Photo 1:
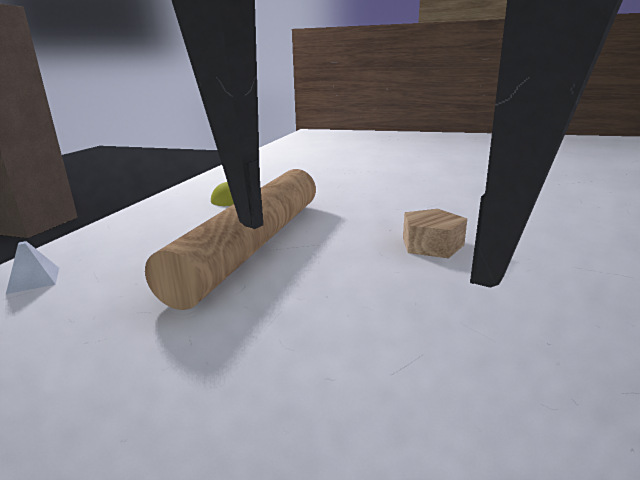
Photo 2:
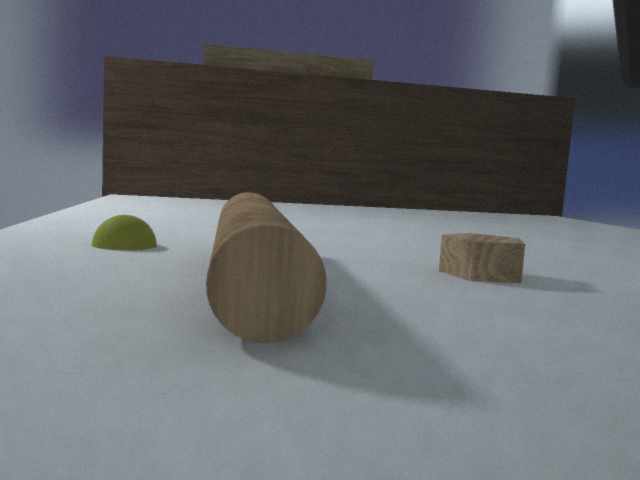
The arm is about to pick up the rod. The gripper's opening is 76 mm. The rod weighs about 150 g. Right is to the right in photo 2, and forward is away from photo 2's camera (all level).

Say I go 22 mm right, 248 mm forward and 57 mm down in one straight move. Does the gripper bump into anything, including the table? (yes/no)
no
